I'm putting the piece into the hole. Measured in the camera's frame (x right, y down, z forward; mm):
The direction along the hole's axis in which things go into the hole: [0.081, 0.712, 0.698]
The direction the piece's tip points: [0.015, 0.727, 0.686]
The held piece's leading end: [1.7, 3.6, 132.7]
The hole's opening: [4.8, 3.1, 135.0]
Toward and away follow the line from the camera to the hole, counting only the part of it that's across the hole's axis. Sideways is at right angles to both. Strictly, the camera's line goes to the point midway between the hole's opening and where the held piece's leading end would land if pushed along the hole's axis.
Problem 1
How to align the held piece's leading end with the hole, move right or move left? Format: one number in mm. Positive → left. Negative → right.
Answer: -3
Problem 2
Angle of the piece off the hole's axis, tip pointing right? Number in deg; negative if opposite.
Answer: -4
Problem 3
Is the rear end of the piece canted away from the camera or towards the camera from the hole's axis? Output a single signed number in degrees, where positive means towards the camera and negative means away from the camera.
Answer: -1
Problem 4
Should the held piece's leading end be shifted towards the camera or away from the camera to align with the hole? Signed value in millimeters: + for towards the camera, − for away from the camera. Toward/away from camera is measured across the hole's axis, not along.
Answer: -2
